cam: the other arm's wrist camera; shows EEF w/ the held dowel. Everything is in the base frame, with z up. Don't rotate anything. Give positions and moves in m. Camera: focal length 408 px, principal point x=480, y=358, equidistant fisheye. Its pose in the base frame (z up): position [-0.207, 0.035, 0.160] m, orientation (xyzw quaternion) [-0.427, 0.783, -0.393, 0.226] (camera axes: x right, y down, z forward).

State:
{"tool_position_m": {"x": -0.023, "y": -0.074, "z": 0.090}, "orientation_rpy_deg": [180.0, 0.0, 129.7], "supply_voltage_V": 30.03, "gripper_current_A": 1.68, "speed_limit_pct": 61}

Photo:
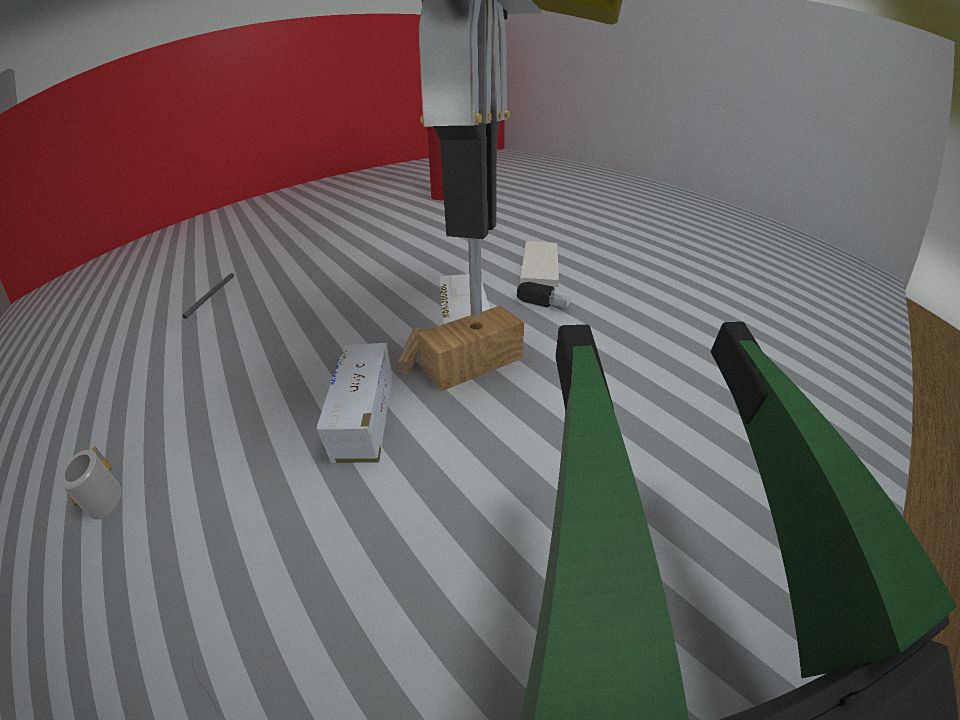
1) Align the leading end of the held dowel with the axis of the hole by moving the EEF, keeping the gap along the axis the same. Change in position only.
{"x": 0.000, "y": 0.000, "z": 0.000}
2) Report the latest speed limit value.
61%
